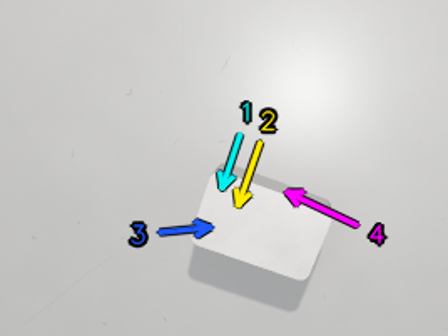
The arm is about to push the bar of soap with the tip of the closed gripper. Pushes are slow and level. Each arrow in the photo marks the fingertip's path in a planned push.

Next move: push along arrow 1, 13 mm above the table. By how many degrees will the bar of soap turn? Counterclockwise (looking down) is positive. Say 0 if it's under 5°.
17

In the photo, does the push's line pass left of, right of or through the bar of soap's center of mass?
Left of it

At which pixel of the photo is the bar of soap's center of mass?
(263, 221)

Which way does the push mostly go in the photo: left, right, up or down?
down
